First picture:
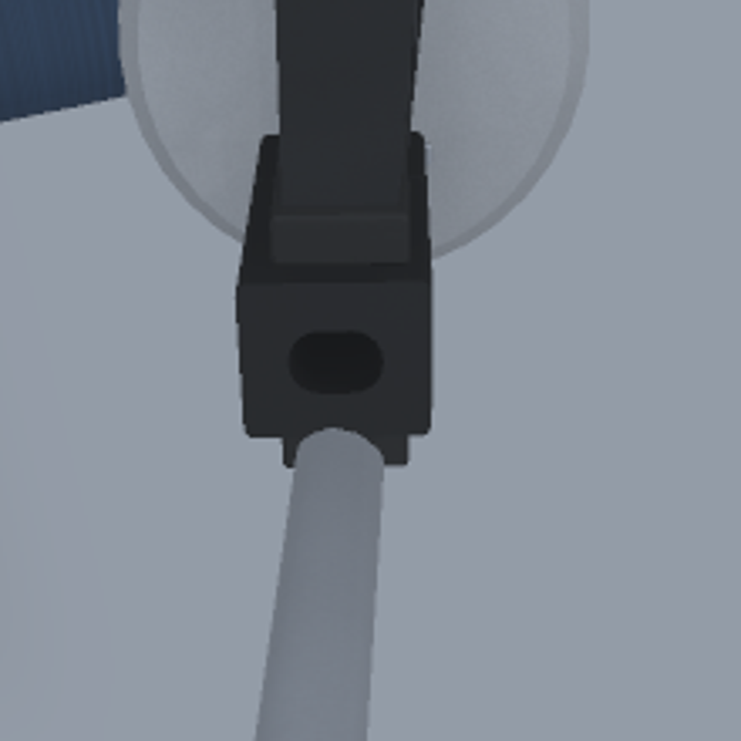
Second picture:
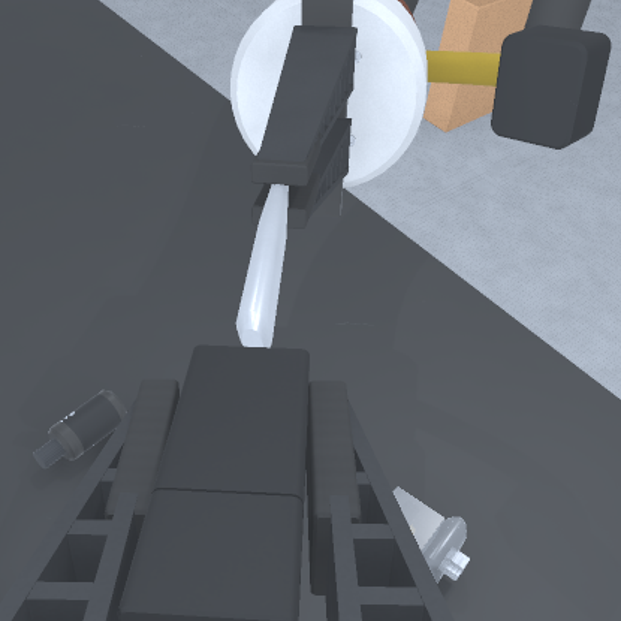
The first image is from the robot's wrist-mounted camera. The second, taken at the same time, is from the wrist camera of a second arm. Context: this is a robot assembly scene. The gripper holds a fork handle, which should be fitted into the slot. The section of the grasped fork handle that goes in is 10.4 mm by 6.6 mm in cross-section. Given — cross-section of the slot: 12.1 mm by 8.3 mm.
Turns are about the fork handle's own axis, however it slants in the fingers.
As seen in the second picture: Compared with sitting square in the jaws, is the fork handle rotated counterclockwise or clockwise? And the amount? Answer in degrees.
14° counterclockwise
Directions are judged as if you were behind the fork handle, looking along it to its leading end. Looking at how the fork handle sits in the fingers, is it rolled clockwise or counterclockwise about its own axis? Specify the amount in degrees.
14° clockwise
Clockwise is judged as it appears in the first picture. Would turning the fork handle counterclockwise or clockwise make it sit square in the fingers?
counterclockwise
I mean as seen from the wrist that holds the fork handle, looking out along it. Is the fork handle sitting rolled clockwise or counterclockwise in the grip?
clockwise
